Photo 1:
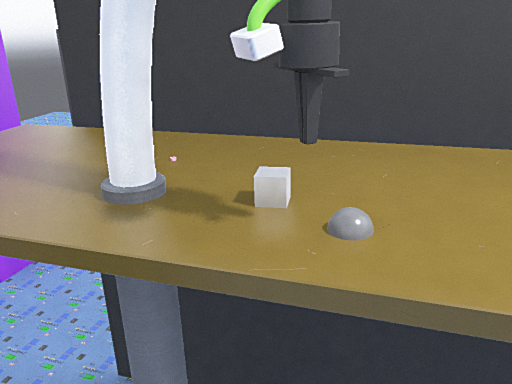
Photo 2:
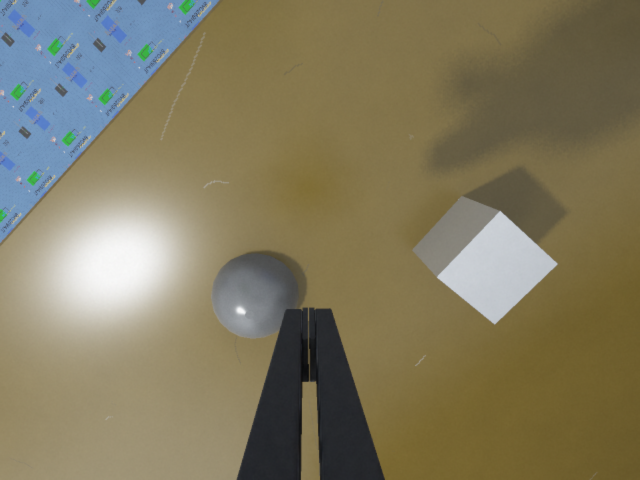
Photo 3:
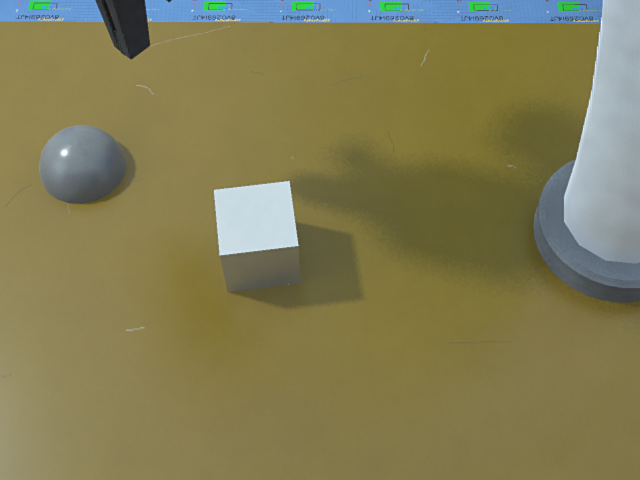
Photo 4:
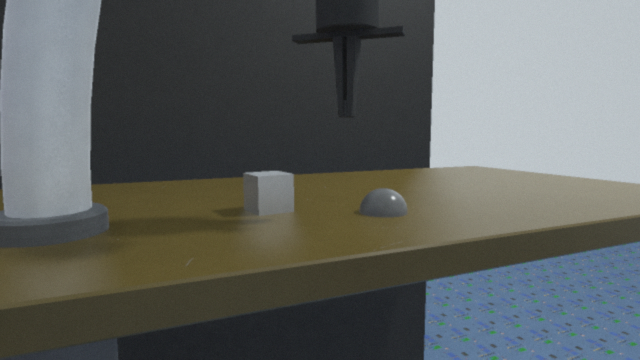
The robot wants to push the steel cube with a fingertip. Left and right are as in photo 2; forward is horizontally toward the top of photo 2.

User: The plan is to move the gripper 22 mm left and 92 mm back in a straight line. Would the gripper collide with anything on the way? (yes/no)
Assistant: no
